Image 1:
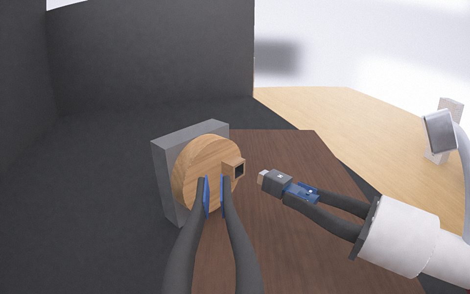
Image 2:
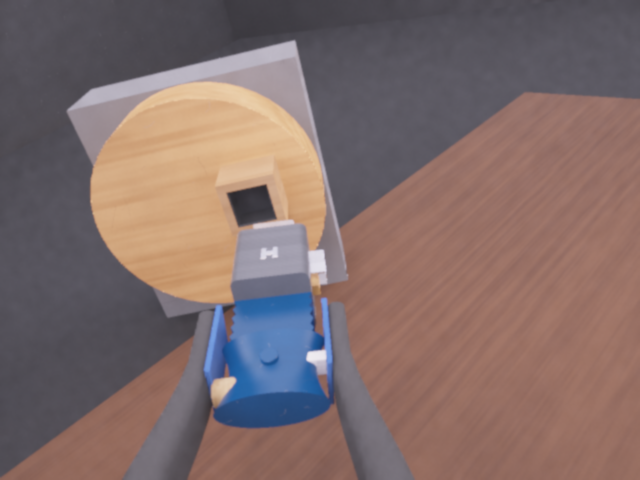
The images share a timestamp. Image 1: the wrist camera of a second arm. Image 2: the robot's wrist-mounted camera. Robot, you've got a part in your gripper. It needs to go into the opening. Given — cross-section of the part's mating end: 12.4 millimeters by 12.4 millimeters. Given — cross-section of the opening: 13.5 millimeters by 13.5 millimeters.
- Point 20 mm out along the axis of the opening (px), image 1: (253, 177)
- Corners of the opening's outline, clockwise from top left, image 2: (228, 193), (265, 185), (275, 218), (239, 226)
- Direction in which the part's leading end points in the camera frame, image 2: [-0.06, -0.55, 0.83]
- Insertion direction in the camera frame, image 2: [-0.05, -0.52, 0.85]
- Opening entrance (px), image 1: (239, 170)
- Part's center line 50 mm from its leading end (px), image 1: (300, 195)
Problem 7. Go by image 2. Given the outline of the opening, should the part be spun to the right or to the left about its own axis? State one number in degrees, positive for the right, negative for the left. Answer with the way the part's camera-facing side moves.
-6
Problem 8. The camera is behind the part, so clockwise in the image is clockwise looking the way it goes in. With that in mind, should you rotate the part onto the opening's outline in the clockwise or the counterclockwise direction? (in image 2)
Rotate it in the counterclockwise direction.
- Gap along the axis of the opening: 22.8 mm
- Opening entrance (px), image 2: (252, 206)
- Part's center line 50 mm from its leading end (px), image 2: (273, 351)
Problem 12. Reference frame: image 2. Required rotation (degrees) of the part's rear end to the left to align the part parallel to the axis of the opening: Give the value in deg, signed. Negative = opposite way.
1
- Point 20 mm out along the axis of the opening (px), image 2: (248, 235)
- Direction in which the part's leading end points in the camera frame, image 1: [-0.75, -0.33, 0.57]
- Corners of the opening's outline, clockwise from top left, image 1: (235, 168), (243, 163), (243, 173), (235, 178)
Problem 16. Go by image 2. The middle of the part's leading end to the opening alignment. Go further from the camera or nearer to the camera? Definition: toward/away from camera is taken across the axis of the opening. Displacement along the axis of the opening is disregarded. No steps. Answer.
Further
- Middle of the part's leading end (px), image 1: (260, 176)
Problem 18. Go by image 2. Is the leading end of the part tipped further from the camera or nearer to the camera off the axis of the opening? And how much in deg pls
Nearer, 2°
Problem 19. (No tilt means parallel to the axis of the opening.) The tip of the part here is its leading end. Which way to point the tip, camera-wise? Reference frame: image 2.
Away from the camera.
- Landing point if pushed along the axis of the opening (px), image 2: (277, 204)
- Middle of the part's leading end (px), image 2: (276, 237)
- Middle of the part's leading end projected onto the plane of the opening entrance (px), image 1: (244, 168)
